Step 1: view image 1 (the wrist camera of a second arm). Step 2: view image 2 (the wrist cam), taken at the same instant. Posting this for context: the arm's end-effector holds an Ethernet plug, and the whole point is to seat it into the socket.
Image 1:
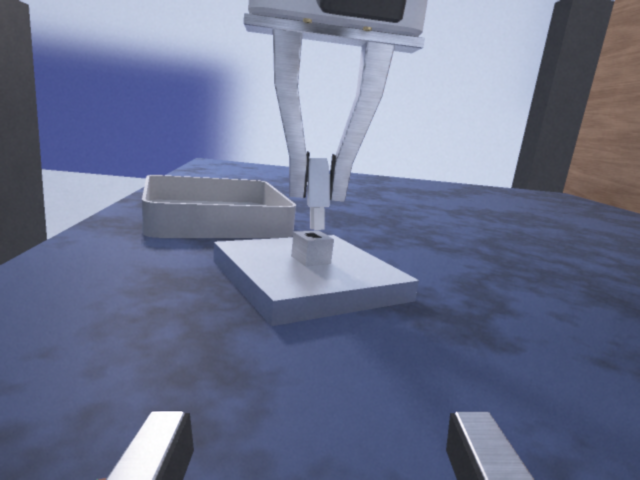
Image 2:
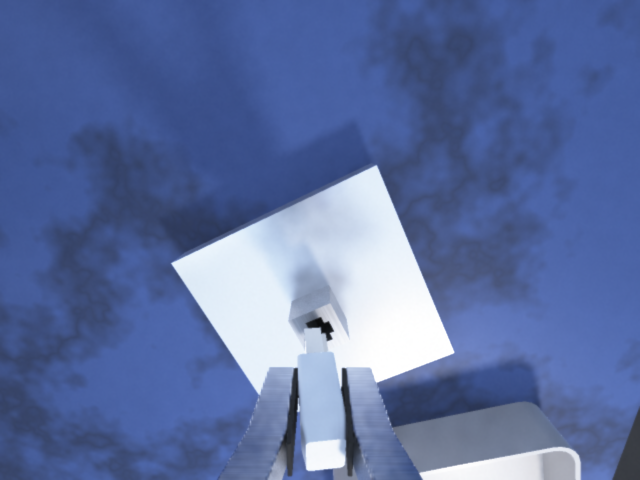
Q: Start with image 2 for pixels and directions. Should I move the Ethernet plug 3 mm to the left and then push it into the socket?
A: No. That move goes the wrong way. Swing the Ethernet plug's tail end 6.3° to the left and 8.3° toward the viewer, pivoting on its leading end. Roll it 25.5° anticlockwise, as seen from its tail end. Move the Ethernet plug 3 mm to the right. Then guide it straight in.
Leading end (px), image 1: (318, 228)
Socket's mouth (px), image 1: (313, 235)
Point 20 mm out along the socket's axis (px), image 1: (316, 206)
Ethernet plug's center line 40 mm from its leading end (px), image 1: (317, 168)
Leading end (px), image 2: (312, 338)
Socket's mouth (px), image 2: (319, 331)
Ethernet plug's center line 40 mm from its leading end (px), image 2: (323, 434)
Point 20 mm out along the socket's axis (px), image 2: (319, 362)
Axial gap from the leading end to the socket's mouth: 5 mm
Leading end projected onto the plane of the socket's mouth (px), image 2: (312, 332)
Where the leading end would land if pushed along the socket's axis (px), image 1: (317, 235)
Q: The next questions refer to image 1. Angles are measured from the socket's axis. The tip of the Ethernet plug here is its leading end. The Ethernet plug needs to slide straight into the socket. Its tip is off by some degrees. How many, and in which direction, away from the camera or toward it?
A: 7.8 degrees, toward the camera.
